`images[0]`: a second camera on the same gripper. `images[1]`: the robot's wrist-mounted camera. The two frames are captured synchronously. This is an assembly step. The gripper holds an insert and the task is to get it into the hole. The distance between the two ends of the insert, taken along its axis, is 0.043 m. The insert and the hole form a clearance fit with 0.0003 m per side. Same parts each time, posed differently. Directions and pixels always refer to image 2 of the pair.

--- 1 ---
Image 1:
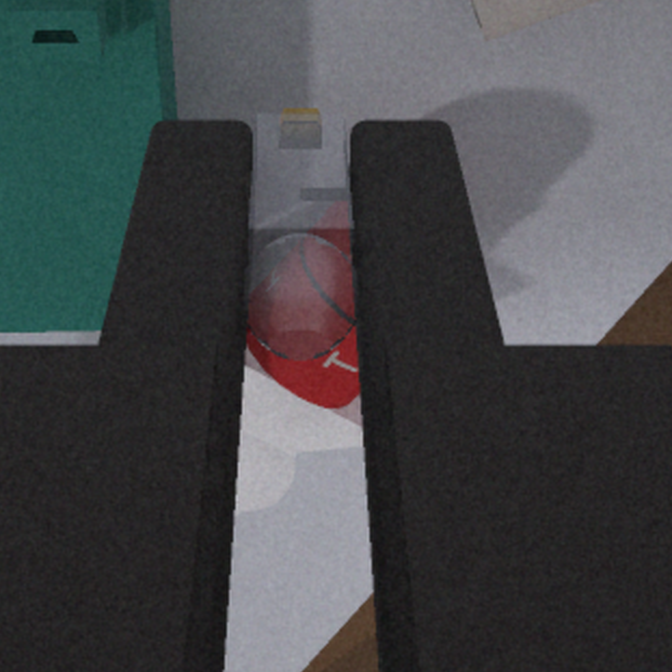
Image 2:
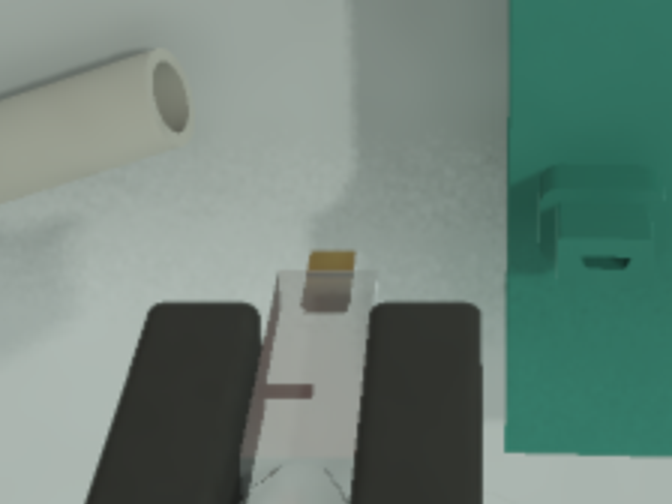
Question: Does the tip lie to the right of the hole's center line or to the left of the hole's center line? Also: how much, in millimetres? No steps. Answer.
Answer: Left, 30 mm

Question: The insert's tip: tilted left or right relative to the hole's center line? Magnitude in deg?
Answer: Left, 2°

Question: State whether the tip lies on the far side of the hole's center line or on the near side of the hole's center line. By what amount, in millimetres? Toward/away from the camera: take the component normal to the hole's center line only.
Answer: Near side, 5 mm

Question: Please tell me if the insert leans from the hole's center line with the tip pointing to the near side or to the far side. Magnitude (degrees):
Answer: 0°
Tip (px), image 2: x=333, y=254
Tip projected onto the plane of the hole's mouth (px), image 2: x=343, y=208

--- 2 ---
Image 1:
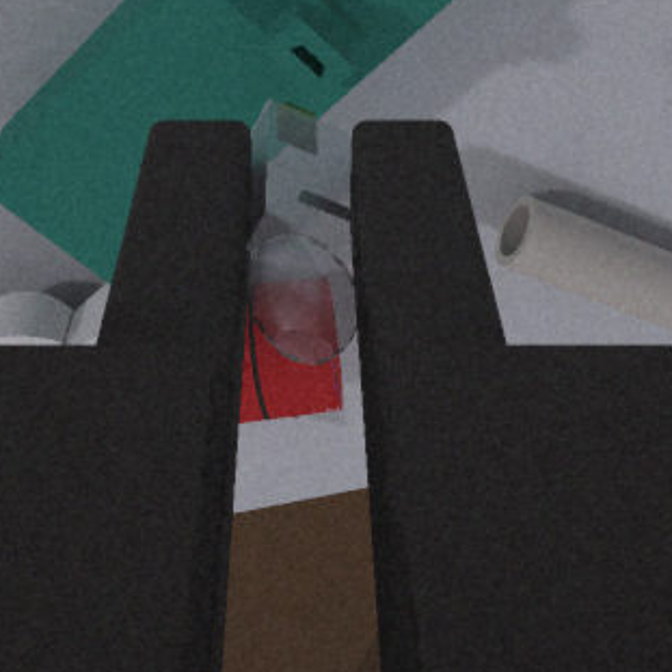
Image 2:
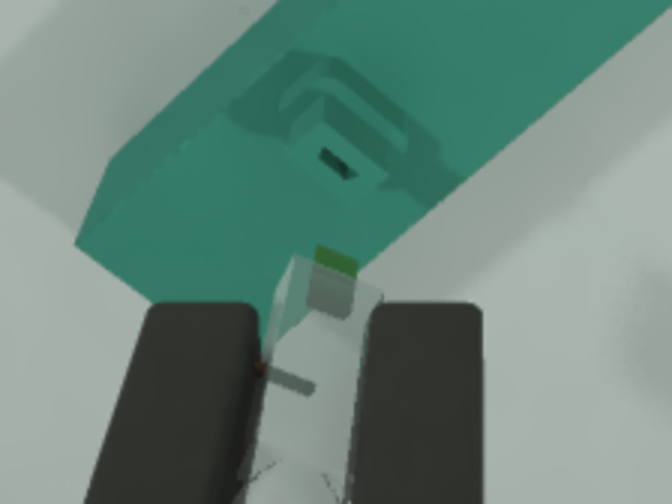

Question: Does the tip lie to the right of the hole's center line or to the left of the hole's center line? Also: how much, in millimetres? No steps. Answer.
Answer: Right, 1 mm

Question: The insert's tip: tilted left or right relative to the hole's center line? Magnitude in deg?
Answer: Right, 1°

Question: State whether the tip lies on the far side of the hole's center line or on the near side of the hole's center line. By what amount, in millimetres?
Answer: 0 mm

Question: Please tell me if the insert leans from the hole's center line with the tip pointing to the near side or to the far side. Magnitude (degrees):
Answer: Far side, 1°
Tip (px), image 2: x=336, y=255
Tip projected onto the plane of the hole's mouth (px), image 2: x=348, y=167

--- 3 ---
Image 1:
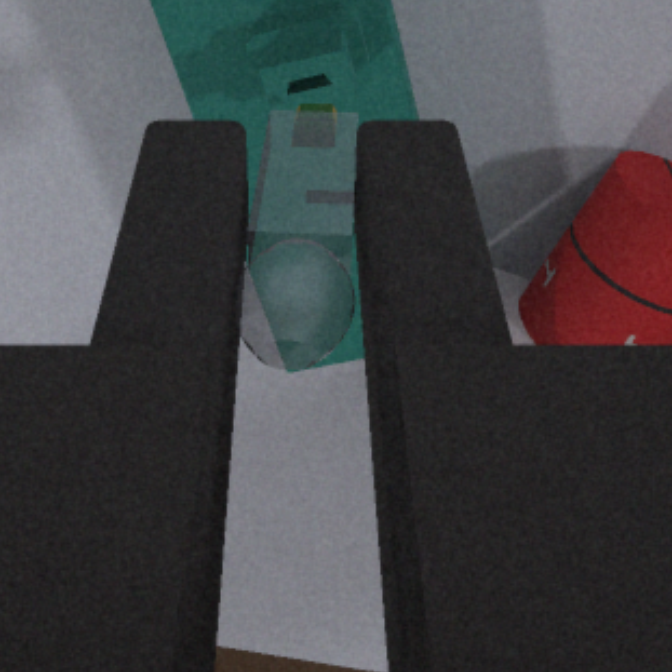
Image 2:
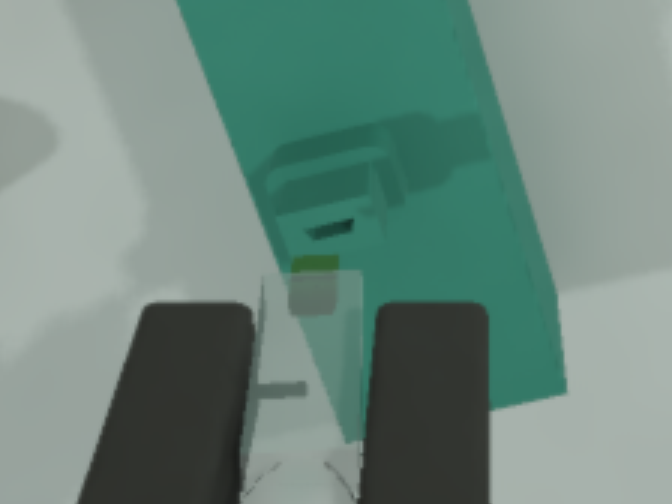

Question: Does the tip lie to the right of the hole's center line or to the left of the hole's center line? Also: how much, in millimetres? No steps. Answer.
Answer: Left, 1 mm

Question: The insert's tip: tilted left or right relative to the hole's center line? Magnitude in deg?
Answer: Left, 3°

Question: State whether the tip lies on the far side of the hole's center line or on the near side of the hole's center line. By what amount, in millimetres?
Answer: 0 mm

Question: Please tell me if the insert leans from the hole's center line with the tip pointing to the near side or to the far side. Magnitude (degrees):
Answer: Far side, 2°
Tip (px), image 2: x=315, y=259
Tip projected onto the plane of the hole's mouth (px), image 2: x=320, y=226
